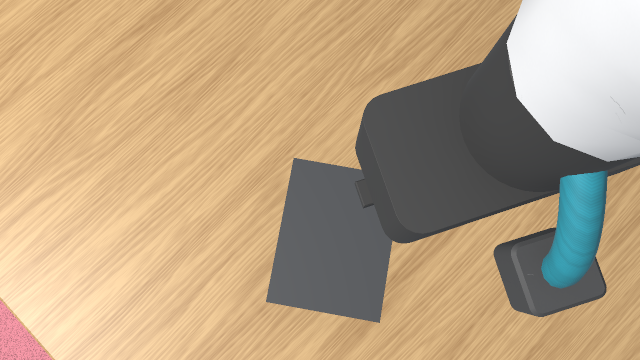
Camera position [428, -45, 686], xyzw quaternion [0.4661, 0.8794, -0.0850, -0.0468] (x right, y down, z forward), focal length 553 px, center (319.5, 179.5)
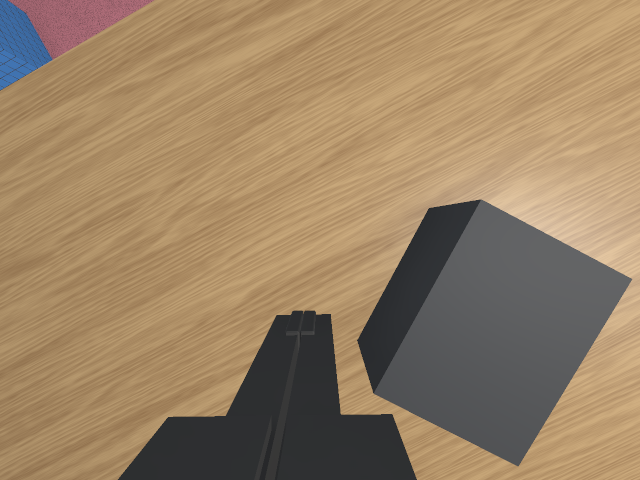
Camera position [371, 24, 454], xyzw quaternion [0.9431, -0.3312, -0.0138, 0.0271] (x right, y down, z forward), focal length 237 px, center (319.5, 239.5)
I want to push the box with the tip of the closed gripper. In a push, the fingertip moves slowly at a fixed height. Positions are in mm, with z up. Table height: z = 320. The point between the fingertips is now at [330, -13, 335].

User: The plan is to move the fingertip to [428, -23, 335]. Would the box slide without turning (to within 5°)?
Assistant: No

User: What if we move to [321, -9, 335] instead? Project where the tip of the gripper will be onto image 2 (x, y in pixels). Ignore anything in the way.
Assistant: [285, 337]

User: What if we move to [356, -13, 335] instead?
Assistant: [344, 301]

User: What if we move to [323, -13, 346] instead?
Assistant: [291, 352]

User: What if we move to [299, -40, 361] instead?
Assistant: [284, 455]
